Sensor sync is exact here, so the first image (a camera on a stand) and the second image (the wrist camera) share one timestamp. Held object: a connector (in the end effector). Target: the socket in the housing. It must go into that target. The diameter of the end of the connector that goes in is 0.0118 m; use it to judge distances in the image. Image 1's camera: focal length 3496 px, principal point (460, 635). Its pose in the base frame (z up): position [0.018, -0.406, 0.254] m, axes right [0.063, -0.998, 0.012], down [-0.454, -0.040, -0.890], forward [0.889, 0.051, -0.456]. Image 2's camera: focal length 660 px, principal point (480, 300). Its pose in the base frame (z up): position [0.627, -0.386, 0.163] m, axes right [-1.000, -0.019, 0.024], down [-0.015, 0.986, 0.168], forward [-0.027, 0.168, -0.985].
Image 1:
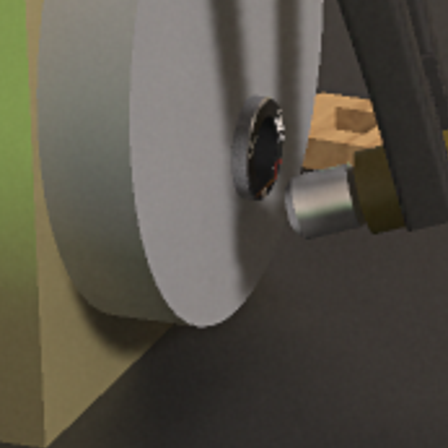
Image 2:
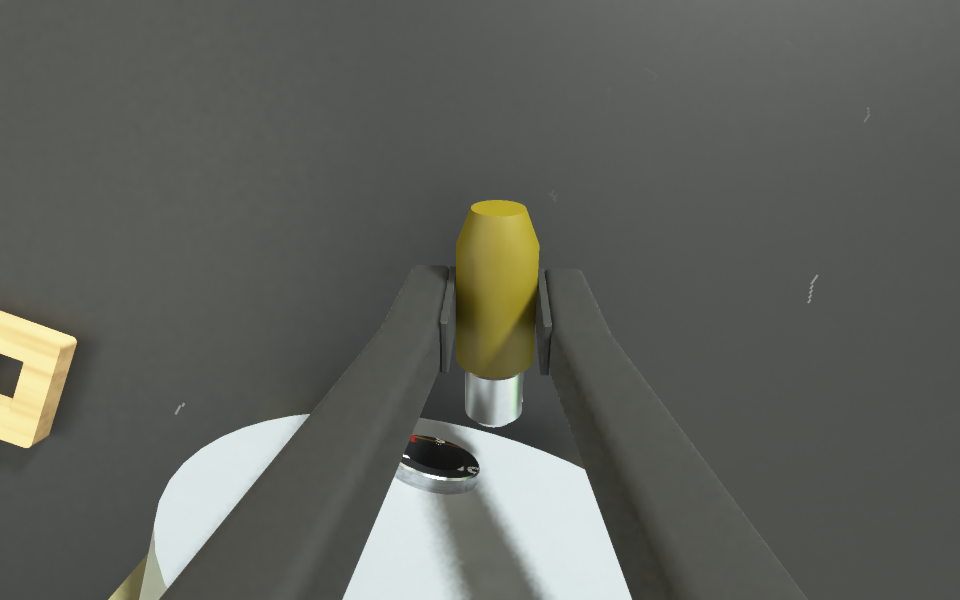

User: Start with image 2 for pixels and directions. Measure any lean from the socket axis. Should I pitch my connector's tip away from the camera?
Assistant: No.
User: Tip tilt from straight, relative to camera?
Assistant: 17° away from the camera.
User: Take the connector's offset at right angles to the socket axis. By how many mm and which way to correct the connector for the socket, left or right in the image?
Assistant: 9.4 mm left
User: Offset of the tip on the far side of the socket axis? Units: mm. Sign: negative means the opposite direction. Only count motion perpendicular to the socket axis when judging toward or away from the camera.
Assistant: 8.2
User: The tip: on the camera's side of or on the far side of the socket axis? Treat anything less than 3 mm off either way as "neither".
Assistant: Far side
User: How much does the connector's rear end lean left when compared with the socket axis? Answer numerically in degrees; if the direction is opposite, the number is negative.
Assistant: 12
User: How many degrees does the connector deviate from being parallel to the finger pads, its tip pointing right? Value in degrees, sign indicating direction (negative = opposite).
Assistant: 0
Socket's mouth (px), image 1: (265, 149)
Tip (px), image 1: (291, 210)
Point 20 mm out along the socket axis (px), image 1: (368, 161)
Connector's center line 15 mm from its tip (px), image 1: (369, 191)
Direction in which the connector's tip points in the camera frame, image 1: [-0.97, 0.20, 0.16]
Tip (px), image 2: (493, 415)
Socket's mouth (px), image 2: (434, 455)
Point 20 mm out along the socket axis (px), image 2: (459, 361)
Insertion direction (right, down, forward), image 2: [-0.26, 0.95, 0.16]
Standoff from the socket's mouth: 8.6 mm
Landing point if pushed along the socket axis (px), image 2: (482, 453)
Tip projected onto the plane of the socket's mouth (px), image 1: (247, 204)
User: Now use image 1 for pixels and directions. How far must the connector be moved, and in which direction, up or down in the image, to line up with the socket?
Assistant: 10.4 mm up
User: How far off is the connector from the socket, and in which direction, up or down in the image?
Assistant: 10.4 mm down
